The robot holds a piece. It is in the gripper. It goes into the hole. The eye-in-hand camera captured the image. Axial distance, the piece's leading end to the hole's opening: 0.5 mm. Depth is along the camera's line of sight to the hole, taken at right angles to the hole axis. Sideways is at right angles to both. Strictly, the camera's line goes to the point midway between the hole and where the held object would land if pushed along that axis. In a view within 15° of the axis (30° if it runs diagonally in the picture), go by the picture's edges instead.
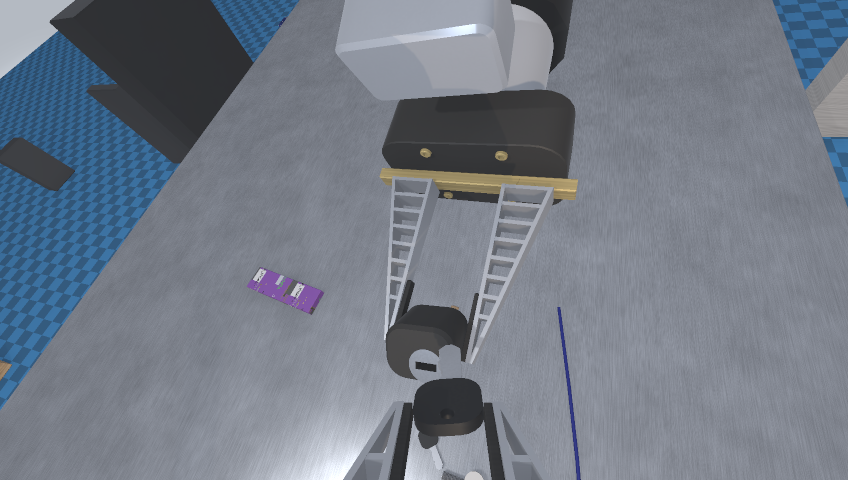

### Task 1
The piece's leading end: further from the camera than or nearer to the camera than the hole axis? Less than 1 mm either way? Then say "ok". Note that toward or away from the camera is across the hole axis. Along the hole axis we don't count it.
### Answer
nearer
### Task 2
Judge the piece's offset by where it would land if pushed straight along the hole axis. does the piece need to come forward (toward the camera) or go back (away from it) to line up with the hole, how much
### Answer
back, 13 mm
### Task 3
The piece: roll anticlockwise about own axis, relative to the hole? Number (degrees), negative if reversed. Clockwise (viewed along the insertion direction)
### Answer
5
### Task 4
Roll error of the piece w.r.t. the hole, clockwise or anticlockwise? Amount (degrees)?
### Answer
anticlockwise, 5°
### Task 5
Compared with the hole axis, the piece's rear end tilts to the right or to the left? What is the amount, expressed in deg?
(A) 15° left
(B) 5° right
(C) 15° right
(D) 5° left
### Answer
C
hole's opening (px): [425, 366]
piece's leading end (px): [449, 347]
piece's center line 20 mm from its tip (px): [448, 382]
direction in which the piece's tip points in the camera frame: [0.07, -0.21, 0.97]
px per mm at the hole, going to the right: 2.7
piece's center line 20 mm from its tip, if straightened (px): [430, 378]
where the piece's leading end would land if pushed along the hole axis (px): [449, 347]
